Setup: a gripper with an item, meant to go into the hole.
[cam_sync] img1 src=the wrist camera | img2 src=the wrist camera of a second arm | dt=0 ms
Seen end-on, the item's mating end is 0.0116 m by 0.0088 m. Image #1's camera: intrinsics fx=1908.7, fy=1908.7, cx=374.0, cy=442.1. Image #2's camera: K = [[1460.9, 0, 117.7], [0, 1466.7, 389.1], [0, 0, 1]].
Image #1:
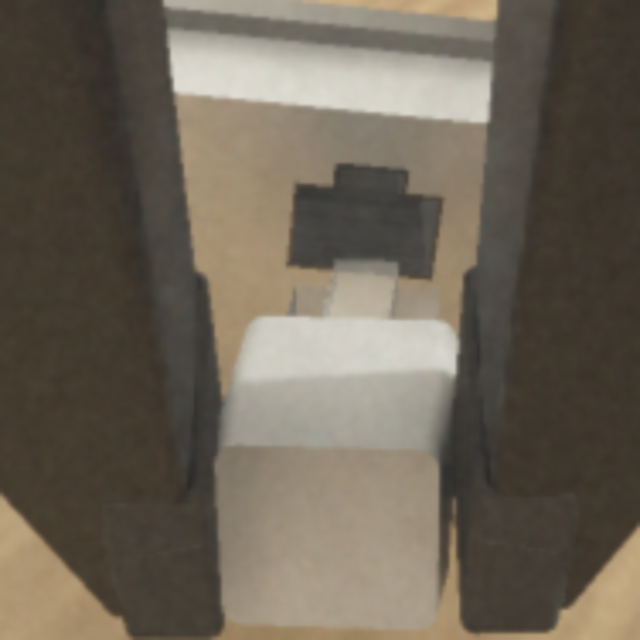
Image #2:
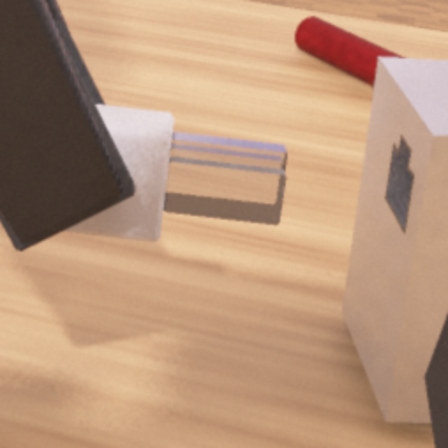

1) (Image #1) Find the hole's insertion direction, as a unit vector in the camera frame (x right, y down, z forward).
[-0.03, -0.50, 0.86]
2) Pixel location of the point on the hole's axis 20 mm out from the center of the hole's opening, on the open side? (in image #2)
(247, 180)
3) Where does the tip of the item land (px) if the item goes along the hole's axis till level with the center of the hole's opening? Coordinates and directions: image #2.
(398, 195)
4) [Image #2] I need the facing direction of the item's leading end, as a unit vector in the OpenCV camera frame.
[0.99, 0.12, -0.01]
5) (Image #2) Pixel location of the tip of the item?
(281, 190)
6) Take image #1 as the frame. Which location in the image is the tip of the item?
(367, 322)
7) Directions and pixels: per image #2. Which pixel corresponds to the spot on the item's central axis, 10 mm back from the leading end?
(205, 181)
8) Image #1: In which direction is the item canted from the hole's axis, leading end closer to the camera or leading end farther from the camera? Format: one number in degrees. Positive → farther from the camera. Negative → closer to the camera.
3
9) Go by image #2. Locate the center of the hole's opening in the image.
(399, 187)
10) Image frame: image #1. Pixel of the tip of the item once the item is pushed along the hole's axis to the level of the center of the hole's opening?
(363, 243)
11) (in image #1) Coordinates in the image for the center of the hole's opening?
(364, 232)
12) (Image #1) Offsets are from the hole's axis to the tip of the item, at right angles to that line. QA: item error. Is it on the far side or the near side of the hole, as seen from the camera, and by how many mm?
Far side, 1.1 mm
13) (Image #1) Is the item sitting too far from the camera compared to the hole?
Yes
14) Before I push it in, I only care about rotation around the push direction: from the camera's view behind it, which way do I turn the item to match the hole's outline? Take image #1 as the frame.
Clockwise
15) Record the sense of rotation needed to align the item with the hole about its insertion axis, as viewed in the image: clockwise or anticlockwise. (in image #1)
clockwise
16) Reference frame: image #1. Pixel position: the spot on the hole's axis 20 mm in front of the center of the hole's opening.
(369, 335)
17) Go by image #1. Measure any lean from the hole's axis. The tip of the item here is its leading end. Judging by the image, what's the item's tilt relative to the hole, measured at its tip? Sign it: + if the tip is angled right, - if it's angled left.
5°
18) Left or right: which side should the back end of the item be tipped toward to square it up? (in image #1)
Right
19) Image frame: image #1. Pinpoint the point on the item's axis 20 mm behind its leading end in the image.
(347, 435)
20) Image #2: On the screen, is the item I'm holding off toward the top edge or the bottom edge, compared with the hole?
bottom
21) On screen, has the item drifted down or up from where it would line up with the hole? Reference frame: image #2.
Down
